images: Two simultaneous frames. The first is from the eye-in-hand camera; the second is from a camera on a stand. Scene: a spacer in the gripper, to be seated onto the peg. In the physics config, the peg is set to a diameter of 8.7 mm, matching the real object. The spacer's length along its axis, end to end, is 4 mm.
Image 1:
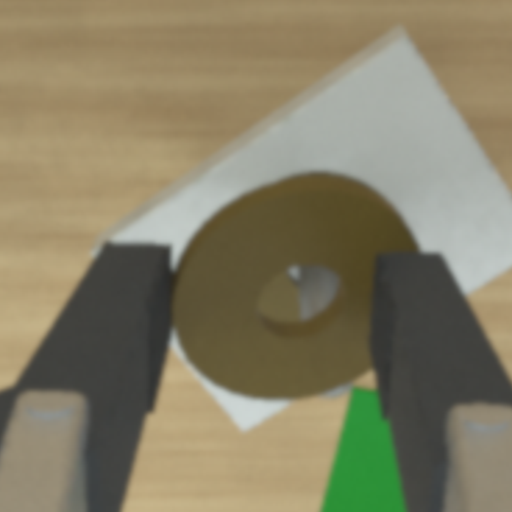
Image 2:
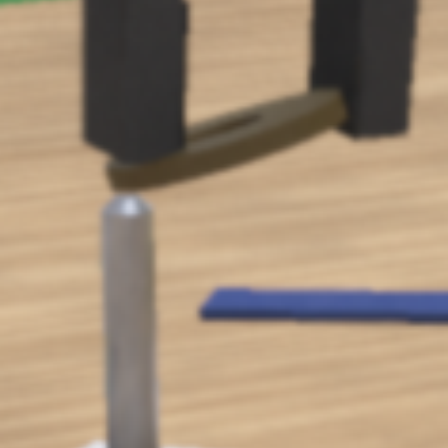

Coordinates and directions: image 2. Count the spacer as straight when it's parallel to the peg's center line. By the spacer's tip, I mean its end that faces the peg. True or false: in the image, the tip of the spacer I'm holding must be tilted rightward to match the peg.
False
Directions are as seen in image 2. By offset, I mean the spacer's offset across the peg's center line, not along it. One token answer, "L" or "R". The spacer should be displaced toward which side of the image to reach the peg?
L
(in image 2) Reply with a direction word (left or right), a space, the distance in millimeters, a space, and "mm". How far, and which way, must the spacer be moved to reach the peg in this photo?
left 16 mm
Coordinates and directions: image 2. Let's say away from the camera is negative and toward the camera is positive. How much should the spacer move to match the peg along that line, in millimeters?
-17 mm
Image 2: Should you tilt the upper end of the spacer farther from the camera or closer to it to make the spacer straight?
closer
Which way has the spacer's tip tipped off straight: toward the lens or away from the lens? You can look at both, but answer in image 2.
Toward the lens, by 3.7°.
